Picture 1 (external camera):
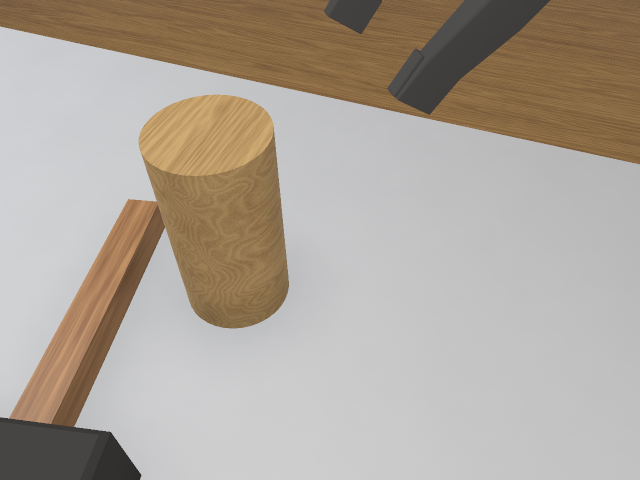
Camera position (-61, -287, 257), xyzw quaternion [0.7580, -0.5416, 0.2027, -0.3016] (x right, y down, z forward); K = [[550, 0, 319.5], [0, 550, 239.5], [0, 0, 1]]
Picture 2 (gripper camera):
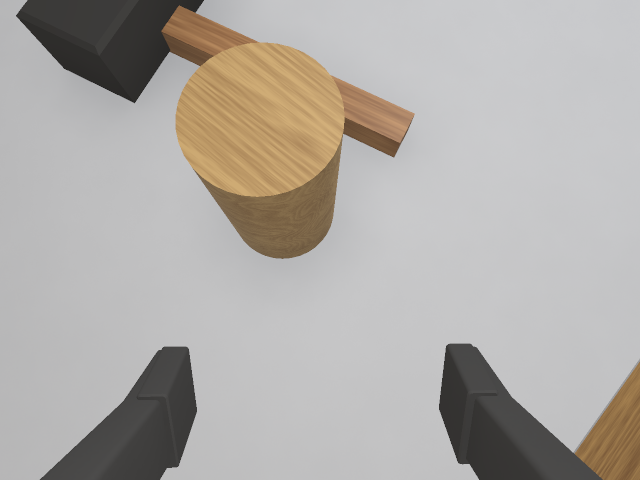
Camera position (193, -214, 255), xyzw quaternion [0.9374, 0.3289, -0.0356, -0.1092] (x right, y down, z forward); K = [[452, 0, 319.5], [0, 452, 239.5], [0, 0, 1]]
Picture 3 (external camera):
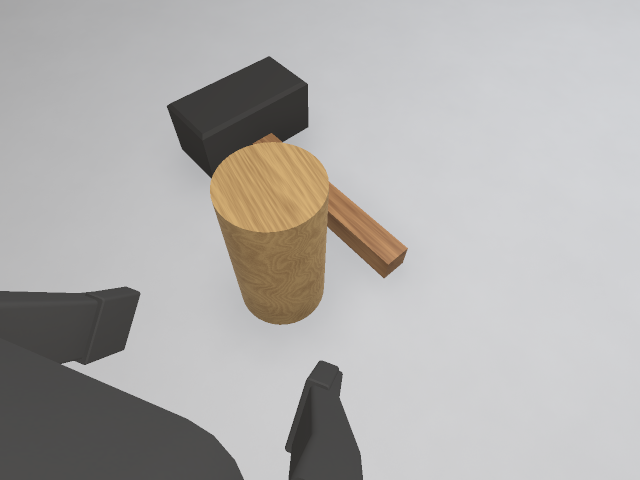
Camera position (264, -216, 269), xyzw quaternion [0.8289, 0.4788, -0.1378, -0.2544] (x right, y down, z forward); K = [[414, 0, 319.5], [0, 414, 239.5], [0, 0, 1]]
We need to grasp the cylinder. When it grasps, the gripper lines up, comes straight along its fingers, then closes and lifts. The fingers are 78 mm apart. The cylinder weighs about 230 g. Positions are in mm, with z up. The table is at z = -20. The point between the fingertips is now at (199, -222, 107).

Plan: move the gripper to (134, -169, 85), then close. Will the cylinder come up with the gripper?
Yes

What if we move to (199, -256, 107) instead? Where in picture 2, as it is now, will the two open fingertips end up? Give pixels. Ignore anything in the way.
(115, 474) and (375, 471)

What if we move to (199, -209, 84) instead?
(233, 347) and (445, 345)

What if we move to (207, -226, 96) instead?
(210, 402) and (443, 400)

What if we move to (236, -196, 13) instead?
(329, 373) and (480, 372)

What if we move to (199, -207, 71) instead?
(243, 342) and (439, 340)

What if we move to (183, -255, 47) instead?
(150, 408) and (330, 406)

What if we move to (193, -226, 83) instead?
(190, 374) and (403, 372)

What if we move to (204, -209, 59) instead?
(253, 355) and (438, 353)
